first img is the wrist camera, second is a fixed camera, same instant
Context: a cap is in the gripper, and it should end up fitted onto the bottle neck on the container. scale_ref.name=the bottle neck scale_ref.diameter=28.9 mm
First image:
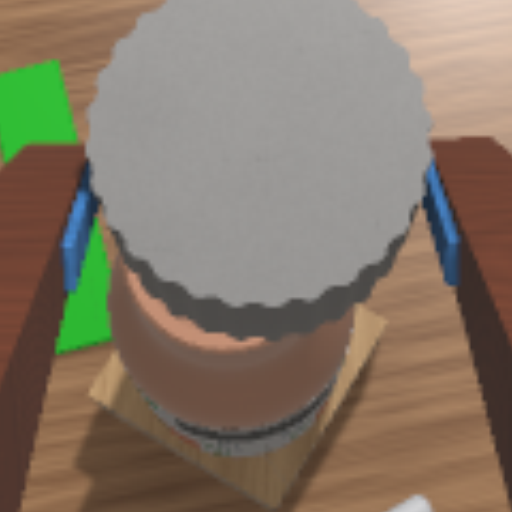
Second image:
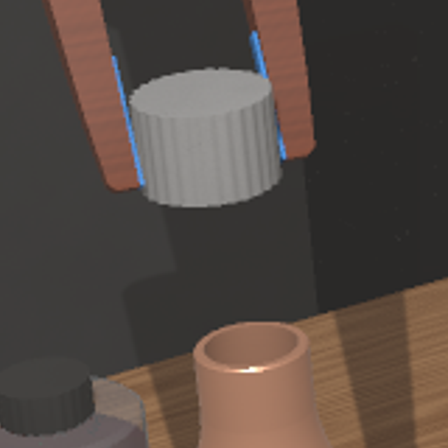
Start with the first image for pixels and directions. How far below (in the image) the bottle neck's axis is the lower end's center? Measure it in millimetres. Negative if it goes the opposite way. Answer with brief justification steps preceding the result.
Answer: Lower end at [259, 189], bottle neck at [224, 249]
Gap along the axis ≈ 44.4 mm
Pushed straight on, it lands at [260, 265]
Its miss has a component of 15.5 px toward the bottom of the picture
Scale that way ≈ 7.08 px/mm
Offset = 15.5 / 7.08 = 2.2 mm
Answer: 2.2
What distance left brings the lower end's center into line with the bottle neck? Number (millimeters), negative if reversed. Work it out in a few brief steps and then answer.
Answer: Lower end at [259, 189], bottle neck at [224, 249]
Gap along the axis ≈ 44.4 mm
Pushed straight on, it lands at [260, 265]
Its miss has a component of 36.2 px right
Scale that way ≈ 7.23 px/mm
Offset = 36.2 / 7.23 = 5.0 mm
Answer: 5.0
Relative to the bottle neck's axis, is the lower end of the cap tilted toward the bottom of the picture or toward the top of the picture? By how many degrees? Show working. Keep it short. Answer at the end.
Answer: Lower end at [259, 189]
20 mm back along its center line: [259, 142]
If it were straight, that would be at [259, 142]
The difference has a component of 0.0 px toward the bottom of the picture
At about 9.68 px/mm, that's 0.0 / 9.68 = 0.0 mm
Its top leans asin(0.0 / 20) = 0° that way
Answer: 0 degrees
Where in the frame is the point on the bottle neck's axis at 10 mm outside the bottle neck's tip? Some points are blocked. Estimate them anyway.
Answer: [222, 234]
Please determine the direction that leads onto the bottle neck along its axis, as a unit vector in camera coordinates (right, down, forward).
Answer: [0.00, 0.28, 0.96]
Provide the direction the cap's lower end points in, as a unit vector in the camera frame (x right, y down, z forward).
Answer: [0.00, 0.28, 0.96]
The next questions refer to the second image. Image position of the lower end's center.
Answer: [210, 180]
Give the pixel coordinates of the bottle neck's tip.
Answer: [251, 344]
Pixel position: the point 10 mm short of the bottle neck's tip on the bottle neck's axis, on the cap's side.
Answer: [247, 308]
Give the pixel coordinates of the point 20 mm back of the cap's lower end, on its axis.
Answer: [202, 103]
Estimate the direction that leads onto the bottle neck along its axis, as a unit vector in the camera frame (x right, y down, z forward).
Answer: [0.06, 0.92, 0.39]
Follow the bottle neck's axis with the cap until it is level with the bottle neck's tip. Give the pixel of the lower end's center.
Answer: [229, 345]
